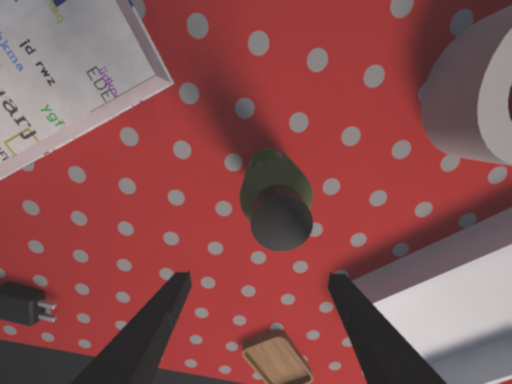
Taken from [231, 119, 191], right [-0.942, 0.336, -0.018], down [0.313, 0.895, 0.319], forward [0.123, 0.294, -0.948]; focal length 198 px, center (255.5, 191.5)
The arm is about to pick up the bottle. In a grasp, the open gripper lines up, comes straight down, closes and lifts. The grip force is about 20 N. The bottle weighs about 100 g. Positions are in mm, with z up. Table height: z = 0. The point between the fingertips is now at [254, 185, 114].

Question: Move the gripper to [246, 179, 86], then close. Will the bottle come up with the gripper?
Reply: No
